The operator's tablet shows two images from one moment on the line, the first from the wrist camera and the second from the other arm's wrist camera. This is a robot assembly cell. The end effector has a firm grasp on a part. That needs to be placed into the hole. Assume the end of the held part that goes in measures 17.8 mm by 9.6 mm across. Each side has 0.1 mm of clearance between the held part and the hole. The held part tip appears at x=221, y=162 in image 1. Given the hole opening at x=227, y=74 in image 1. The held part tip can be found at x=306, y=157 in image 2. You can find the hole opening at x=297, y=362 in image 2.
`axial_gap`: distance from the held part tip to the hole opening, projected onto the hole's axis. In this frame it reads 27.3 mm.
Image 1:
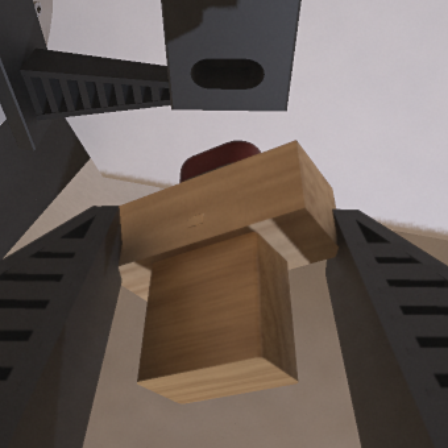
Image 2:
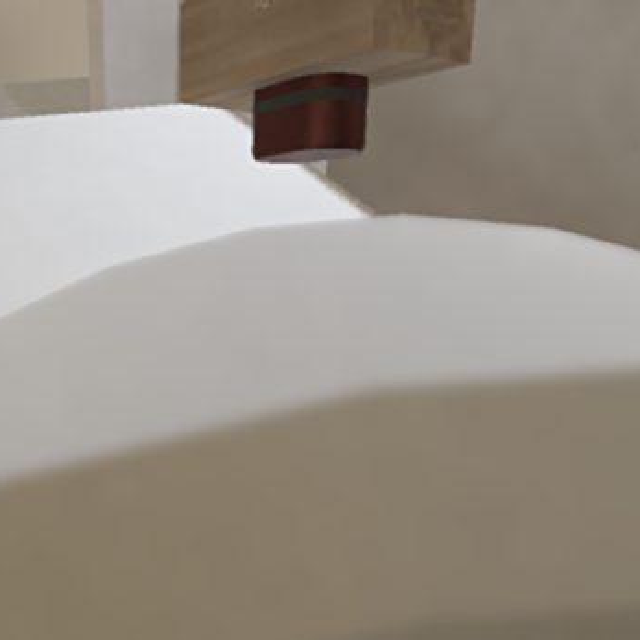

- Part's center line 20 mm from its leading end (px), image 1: x=219, y=252
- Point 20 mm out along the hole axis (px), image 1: x=226, y=135
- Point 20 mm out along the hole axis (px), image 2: x=303, y=214
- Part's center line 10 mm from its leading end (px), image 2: x=309, y=76
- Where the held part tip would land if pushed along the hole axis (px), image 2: x=298, y=363
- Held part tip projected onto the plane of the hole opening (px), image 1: x=223, y=74

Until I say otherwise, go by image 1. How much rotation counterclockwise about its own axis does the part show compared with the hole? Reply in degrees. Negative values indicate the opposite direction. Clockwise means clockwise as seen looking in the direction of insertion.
31.4

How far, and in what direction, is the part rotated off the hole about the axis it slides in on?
31.4 degrees counterclockwise

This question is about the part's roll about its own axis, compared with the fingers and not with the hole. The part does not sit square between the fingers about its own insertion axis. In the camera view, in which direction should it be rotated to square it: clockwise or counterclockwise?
Clockwise

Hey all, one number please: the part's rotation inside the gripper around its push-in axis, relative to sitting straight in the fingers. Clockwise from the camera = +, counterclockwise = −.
-31.4°
